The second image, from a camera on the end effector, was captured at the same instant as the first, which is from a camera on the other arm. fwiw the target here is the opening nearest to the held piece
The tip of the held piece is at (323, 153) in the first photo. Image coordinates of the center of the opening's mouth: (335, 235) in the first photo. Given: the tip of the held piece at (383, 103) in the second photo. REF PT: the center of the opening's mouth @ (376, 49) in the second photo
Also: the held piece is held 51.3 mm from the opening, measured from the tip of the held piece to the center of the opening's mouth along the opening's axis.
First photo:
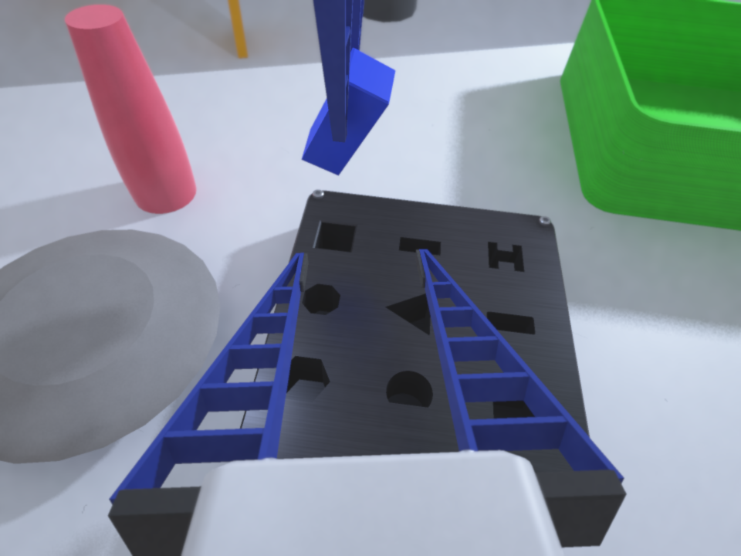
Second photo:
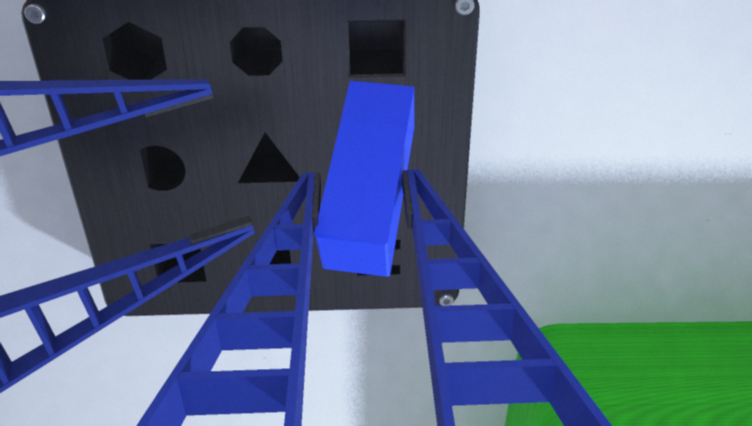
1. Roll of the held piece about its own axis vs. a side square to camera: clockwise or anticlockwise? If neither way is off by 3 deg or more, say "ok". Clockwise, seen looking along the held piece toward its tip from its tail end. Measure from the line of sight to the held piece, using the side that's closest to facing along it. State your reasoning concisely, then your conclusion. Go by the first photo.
Across its tip, its midline runs from (306, 145) to (340, 160)
Square to the camera, that would run from (308, 142) to (339, 163)
So it's rolled about 13° anticlockwise
So: anticlockwise

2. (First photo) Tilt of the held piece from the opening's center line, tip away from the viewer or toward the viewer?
away

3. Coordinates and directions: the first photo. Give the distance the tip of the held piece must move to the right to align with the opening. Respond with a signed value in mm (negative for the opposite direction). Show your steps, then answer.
Tip at (323, 153), opening at (335, 235)
Gap along the axis ≈ 51.3 mm
Pushed straight in, it lands at (327, 234)
Its miss has a component of 8.4 px to the left
Scale that way ≈ 1.94 px/mm
Offset = 8.4 / 1.94 = 4.3 mm
So: 4.3

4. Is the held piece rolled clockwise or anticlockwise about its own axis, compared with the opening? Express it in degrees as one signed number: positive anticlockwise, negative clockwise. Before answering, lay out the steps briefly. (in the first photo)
Across its tip, its midline runs from (306, 145) to (340, 160)
Matched to the opening, that would run from (306, 145) to (340, 160)
So it's rolled about 0°
So: 0

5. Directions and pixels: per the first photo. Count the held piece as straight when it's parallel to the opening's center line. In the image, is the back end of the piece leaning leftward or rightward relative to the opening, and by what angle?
Rightward, 22°

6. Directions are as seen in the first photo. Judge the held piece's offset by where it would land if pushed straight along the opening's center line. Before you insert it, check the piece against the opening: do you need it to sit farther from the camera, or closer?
Closer

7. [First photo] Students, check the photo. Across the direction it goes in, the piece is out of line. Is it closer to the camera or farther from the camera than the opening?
Farther
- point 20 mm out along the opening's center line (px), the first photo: (335, 207)
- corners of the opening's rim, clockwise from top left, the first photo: (321, 221), (355, 225), (350, 251), (314, 246)
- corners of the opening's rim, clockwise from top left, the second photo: (348, 23), (404, 21), (403, 74), (349, 75)
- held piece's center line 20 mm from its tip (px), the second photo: (371, 163)
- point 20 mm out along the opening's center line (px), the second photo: (378, 73)
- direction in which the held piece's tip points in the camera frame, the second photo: [0.16, -0.84, 0.51]
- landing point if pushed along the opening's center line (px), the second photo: (376, 36)

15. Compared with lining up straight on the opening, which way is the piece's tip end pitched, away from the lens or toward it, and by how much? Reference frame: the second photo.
Toward the lens, 24°
